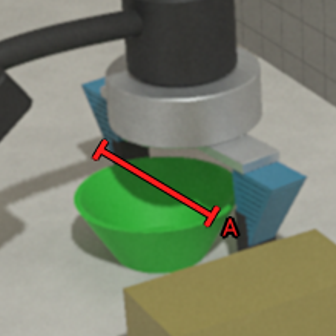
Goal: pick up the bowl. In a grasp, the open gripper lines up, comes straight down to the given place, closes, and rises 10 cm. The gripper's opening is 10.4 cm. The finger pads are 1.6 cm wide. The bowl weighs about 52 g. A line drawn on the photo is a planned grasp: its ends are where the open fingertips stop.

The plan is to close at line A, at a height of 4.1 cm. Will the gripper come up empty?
Yes.
